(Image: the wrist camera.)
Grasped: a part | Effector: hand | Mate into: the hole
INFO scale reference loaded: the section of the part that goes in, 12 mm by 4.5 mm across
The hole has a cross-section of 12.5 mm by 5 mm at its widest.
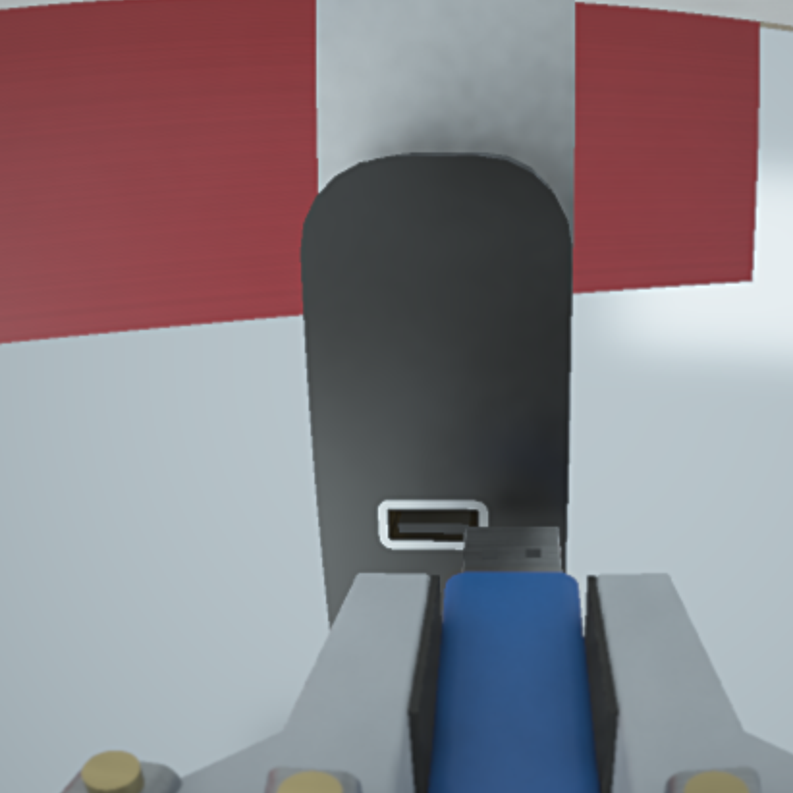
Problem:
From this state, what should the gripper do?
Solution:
Swing the part's rear end 10.6° toward the camera, pivoting on its tip. Move the part 11 mm left and 1 mm away from the camera. Then push it straight in.
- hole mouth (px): (433, 525)
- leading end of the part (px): (511, 539)
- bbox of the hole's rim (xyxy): [386, 507, 479, 541]
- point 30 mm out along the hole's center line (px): (409, 649)
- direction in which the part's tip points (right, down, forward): [-0.01, -0.43, 0.90]
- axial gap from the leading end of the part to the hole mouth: 5 mm
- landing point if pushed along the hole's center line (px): (511, 524)
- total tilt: 10.7°
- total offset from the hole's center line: 11 mm
